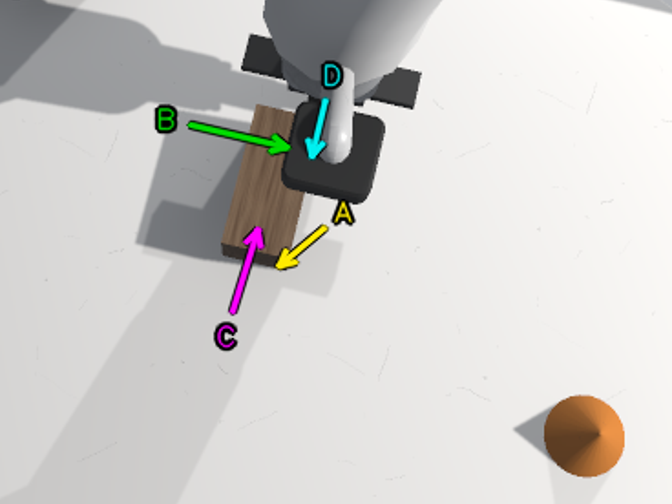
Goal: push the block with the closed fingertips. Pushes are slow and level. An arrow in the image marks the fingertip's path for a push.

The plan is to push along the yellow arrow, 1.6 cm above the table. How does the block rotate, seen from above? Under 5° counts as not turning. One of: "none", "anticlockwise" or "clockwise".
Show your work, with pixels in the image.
The push goes from (324, 228) to (279, 265).
In the image, it goes mostly left.
The center of mass is at (271, 188).
The push's line passes below the center of mass.
Pushing left, below the center of mass, turns it clockwise.
Answer: clockwise
